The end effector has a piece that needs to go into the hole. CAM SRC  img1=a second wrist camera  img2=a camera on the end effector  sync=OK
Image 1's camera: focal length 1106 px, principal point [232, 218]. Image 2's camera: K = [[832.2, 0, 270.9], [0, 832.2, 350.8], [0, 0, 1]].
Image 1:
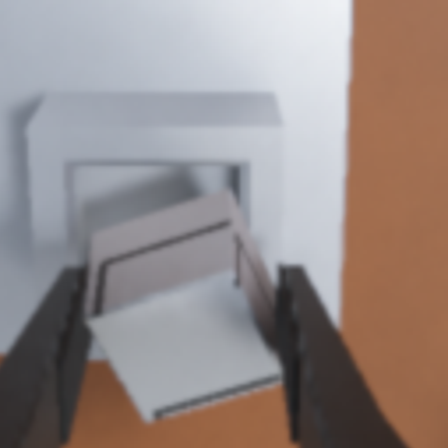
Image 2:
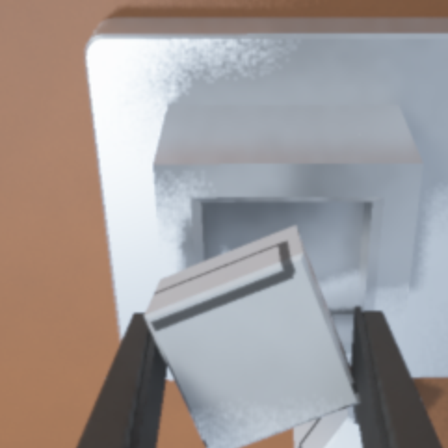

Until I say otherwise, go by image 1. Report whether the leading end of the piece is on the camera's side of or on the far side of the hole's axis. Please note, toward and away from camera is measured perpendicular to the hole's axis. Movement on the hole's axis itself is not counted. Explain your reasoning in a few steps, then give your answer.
Image 1: leading end at [188, 263], hole at [158, 247]
Image 2: leading end at [255, 316], hole at [286, 281]
Let g be the gap along the axis, d the offset away from image 1's camera, and s the offset to the right in image 1
s ≈ 5.9 mm
In image 1 it looks 2.1 mm out along the axis: 0.35 g + 0.94 d - 0.04 s = 2.1
In image 2 it looks 6.1 mm out along the axis: 0.51 g - 0.85 d - 0.13 s = 6.1
Solving: g = 10.9 mm, d = -1.6 mm
Answer: camera's side
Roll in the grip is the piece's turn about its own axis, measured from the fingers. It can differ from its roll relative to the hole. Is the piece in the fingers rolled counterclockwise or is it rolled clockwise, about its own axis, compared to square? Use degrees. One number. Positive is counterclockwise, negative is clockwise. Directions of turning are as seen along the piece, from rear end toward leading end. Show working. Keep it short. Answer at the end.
Across its leading end, its midline runs from [126, 282] to [252, 242]
Square in the fingers, that would run from [121, 263] to [256, 262]
So it's rolled about 22° counterclockwise
Answer: +22
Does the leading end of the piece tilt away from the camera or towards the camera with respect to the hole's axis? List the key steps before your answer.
If it were straight, the piece would be seen about 21° from end-on
It's seen about 38° from end-on
Its rear end leans 38 - 21 = 17° away from the camera, so its leading end points towards the camera
Answer: towards
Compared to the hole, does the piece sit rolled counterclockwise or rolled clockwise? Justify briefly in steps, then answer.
Across its leading end, its midline runs from [126, 282] to [252, 242]
Matched to the hole, that would run from [121, 263] to [256, 262]
So it's rolled about 22° counterclockwise
Answer: counterclockwise
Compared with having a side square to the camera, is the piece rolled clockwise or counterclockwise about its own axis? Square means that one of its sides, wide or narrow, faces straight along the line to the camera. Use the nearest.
counterclockwise
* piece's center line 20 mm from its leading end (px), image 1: [187, 336]
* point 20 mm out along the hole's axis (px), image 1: [153, 288]
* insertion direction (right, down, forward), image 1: [-0.02, -0.32, 0.95]
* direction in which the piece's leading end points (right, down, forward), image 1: [-0.02, -0.58, 0.82]
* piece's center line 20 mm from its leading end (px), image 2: [254, 352]
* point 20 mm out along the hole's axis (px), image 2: [289, 340]
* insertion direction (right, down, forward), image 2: [-0.02, -0.58, 0.82]
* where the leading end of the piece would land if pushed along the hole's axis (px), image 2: [255, 286]
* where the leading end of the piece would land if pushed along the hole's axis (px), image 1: [189, 242]
